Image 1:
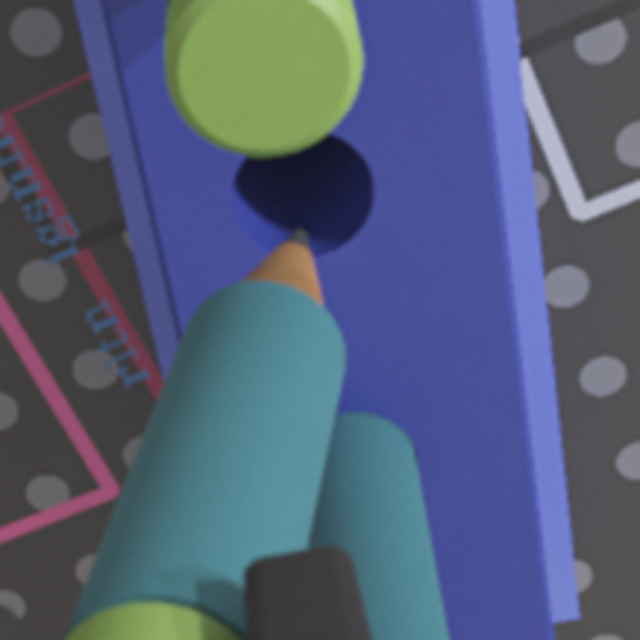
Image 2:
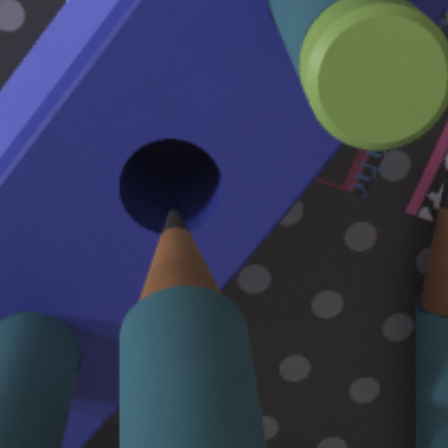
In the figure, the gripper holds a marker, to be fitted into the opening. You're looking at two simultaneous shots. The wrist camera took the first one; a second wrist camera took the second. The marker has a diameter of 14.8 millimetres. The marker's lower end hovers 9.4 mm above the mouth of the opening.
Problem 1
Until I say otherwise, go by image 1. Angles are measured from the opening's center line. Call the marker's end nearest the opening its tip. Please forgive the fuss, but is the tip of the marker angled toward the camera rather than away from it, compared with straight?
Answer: No
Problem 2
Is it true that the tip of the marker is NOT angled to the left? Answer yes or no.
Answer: yes
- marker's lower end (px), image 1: [299, 236]
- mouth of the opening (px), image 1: [303, 195]
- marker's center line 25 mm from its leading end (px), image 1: [267, 341]
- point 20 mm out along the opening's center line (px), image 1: [314, 285]
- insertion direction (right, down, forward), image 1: [0.01, -0.55, 0.83]
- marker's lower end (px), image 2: [174, 214]
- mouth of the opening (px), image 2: [170, 187]
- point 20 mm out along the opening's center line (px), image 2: [167, 238]
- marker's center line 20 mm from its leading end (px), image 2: [180, 297]
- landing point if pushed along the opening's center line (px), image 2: [175, 191]
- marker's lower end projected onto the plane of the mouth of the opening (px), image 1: [294, 195]
